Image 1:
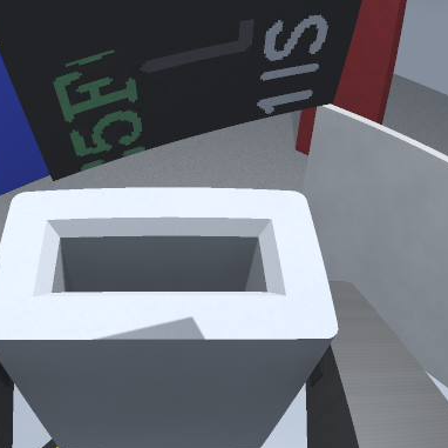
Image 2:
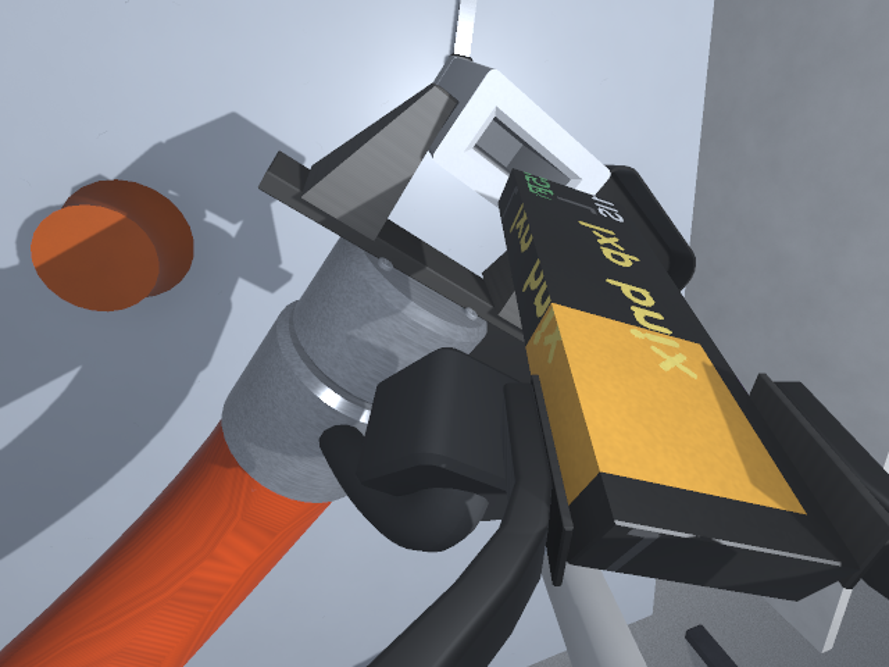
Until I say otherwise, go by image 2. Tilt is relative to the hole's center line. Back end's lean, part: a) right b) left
b
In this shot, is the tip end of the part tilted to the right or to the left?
It's tilted to the right.
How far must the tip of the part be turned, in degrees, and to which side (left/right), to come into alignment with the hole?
9 degrees, left
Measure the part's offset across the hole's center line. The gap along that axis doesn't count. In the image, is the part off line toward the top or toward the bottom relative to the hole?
Toward the bottom
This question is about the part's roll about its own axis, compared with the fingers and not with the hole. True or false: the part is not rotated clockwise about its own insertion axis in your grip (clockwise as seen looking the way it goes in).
False
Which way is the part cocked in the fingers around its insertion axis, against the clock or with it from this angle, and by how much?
With the clock, 20°
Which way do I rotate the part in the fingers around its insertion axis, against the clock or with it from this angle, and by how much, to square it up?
Against the clock, 20°
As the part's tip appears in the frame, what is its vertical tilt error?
Tip tilted up
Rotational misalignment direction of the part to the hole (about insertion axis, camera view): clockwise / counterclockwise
counterclockwise
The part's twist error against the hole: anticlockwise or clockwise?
The twist error is anticlockwise.
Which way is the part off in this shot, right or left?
It's off to the right.
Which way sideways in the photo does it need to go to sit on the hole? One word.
left
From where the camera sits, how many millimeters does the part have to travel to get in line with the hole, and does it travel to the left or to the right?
1 mm, to the left
